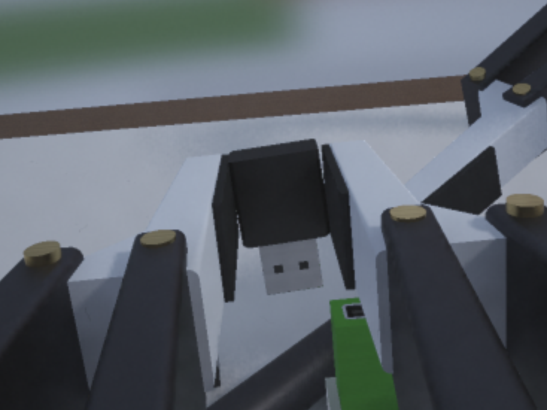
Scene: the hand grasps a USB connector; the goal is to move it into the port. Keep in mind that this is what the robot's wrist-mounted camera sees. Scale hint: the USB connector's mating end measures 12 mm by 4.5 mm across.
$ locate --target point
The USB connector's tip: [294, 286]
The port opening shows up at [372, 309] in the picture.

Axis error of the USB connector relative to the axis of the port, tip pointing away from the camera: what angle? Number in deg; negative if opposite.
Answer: 0.1
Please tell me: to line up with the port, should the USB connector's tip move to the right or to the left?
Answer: right
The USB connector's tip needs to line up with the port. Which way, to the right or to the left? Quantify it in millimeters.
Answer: right, 16.9 mm
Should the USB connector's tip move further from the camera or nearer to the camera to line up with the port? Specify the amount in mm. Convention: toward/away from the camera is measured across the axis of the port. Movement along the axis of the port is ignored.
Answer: further, 10.7 mm
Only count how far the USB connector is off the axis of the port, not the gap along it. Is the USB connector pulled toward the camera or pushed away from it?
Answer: pulled
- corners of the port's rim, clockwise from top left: [344, 306], [397, 301], [402, 312], [347, 317]
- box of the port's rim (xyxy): [344, 301, 402, 317]
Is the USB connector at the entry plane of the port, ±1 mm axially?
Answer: no
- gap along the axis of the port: 13.2 mm
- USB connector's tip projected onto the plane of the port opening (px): [299, 340]
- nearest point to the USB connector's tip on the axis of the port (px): [369, 258]
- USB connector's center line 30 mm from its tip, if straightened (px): [281, 152]
